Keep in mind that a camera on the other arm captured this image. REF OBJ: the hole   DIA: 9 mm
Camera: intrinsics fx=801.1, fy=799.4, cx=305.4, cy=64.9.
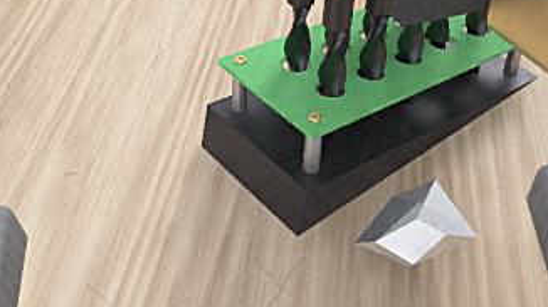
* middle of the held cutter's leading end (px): (435, 38)
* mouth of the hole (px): (443, 41)
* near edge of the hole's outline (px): (442, 48)
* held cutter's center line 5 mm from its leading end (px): (438, 26)
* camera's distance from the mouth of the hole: 28.1 cm
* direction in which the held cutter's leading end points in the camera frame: [-0.07, 0.84, 0.54]
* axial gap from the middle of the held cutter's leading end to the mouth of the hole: 0.2 mm
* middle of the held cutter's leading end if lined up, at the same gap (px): (443, 41)
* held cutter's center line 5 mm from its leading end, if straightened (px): (438, 26)
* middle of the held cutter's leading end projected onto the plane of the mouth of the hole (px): (435, 39)
